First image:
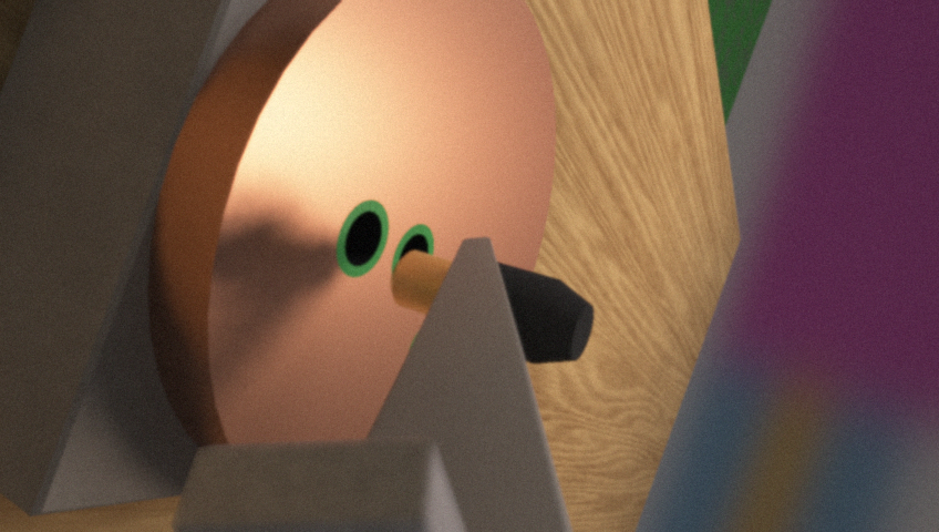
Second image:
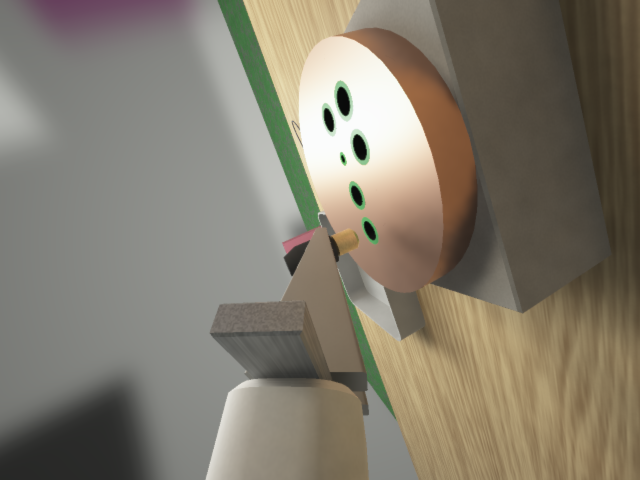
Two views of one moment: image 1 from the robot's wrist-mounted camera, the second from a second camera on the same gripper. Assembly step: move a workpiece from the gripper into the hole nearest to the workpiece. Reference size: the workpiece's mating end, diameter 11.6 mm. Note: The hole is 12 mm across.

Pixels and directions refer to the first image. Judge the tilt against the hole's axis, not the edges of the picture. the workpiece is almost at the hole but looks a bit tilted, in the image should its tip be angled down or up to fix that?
its tip should be angled up.

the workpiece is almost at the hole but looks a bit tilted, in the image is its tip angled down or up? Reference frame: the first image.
its tip is angled down.

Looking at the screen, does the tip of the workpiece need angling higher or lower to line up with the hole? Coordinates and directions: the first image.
Higher

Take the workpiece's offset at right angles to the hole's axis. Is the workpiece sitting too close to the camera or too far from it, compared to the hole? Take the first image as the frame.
Too far

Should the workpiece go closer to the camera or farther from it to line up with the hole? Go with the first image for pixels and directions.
Closer

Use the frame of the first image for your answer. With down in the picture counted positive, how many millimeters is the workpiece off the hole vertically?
5 mm

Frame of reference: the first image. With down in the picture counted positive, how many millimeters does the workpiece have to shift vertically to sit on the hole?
-5 mm

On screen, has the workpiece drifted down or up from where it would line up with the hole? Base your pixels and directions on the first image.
Down
